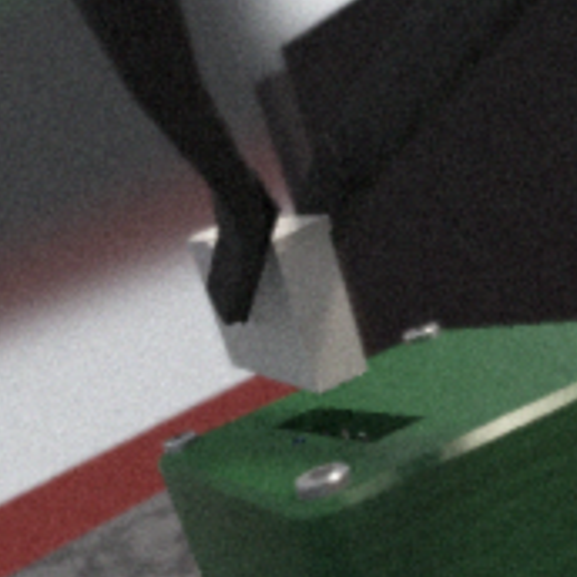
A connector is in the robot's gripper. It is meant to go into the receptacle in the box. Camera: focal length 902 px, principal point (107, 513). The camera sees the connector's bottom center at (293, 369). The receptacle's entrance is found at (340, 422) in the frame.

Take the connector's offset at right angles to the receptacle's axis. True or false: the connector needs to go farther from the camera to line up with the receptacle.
False

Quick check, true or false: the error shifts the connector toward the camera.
False

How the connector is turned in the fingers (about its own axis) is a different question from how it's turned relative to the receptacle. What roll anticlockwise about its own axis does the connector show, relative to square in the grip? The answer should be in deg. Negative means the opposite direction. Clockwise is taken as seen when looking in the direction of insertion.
0.0

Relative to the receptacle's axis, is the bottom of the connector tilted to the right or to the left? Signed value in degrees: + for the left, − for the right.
1.6

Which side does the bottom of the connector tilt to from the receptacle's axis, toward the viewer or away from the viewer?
Away

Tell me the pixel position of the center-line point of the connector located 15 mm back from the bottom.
(266, 283)

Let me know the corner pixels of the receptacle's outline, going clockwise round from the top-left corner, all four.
(271, 427), (316, 406), (428, 417), (371, 443)

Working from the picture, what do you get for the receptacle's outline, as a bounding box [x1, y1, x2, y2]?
[271, 406, 428, 443]

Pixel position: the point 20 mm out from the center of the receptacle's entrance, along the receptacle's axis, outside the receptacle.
(297, 295)

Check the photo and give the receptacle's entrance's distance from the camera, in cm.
14.0 cm

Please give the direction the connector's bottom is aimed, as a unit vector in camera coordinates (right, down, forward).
[0.37, 0.86, 0.37]

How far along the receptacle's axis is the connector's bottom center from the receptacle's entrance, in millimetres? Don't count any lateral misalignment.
7.4 mm

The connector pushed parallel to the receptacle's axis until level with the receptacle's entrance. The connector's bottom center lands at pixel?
(307, 410)

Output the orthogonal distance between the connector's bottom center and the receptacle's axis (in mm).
17.3 mm
